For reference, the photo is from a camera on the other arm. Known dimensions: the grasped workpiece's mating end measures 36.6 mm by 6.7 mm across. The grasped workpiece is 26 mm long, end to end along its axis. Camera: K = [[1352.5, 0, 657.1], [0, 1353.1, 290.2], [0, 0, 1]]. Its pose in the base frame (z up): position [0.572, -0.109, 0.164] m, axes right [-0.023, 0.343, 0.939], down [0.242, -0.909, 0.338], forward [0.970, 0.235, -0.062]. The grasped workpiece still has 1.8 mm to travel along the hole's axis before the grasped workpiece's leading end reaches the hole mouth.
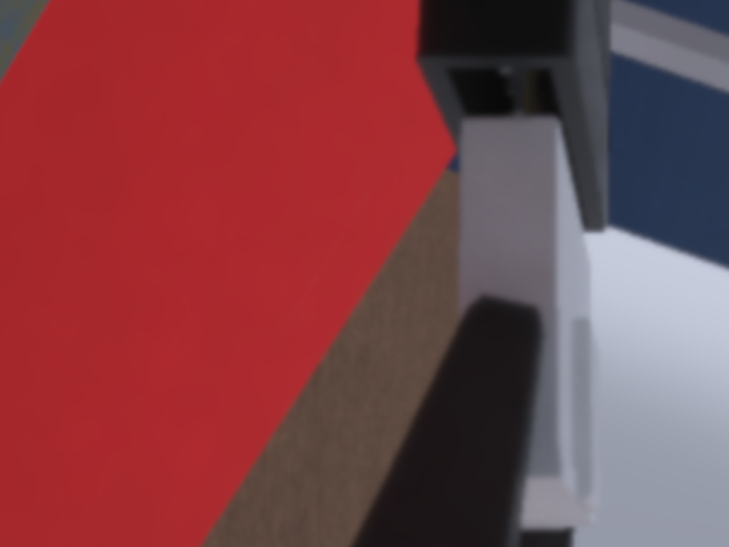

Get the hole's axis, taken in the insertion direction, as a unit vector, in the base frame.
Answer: [0.00, 0.94, -0.33]
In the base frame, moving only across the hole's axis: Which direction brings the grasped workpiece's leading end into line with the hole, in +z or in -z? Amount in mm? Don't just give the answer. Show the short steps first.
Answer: Move right ≈ -0.8 mm, along [0.08, 0.33, 0.94]
Move away from the camera ≈ -4.2 mm, along [1.00, -0.03, -0.07]
z: -0.8 × 0.94 + -4.2 × -0.07 = -0.5 mm
So: -z, 0.5 mm
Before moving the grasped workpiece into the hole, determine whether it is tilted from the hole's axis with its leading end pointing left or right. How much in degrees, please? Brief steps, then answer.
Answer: Leading end at [535, 198]
20 mm back along its center line: [535, 437]
If it were straight, that would be at [527, 437]
The difference has a component of 8.3 px right
At about 12.6 px/mm, that's 8.3 / 12.6 = 0.7 mm
Its back end leans asin(0.7 / 20) = 2° that way, so its leading end points left
So: Left, 2°
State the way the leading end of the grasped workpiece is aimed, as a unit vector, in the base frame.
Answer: [0.01, 0.93, -0.36]
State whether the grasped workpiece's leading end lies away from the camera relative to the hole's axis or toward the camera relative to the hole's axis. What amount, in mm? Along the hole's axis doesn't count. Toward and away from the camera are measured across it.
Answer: Away, 4.2 mm
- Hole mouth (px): [527, 160]
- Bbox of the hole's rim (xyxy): [444, 67, 587, 227]
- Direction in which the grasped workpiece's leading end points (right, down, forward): [-0.02, -0.97, 0.25]
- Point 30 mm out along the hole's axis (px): [513, 538]
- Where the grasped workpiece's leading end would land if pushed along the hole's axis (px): [536, 177]
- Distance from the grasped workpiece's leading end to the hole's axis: 4.3 mm
